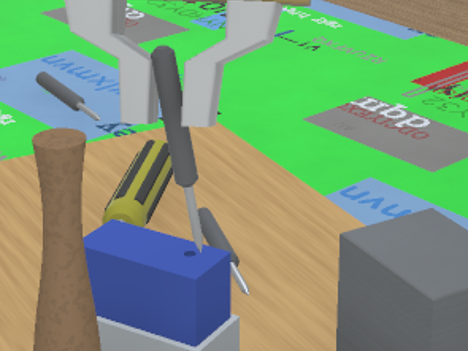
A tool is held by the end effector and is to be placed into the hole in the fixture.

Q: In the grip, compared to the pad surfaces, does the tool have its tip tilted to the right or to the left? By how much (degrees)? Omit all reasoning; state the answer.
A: Right, 10°
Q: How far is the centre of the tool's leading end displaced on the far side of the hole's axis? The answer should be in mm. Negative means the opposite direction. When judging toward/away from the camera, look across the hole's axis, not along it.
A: -3.4
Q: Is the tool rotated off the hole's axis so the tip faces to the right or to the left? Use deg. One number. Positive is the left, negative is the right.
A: -10
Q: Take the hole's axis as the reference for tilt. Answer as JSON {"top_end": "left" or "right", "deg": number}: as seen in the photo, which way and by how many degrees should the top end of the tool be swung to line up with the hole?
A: {"top_end": "right", "deg": 10}
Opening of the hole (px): (189, 253)
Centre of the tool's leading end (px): (200, 252)
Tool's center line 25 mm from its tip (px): (188, 188)
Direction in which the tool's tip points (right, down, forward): [0.14, 0.94, 0.30]
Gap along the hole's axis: 2.3 mm
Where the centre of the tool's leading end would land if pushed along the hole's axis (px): (200, 258)
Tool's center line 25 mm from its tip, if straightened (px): (200, 187)
